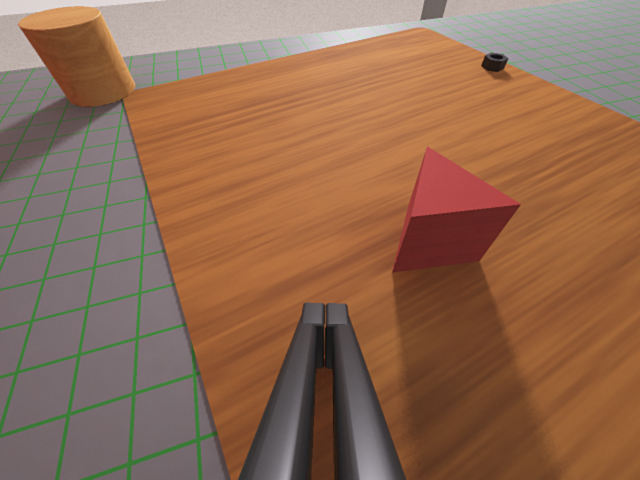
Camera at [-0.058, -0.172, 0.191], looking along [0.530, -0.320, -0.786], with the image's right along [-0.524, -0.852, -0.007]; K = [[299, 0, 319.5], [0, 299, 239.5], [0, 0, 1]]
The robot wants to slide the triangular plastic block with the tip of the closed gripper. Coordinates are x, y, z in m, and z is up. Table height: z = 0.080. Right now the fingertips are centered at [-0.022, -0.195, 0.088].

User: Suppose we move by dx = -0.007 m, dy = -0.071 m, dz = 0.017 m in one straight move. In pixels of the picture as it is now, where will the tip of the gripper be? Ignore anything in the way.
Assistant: [493, 225]

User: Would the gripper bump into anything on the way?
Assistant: Yes.

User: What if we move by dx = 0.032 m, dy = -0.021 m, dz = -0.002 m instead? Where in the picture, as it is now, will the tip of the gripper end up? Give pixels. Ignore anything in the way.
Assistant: [325, 243]

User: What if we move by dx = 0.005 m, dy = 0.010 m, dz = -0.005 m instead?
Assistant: [294, 330]
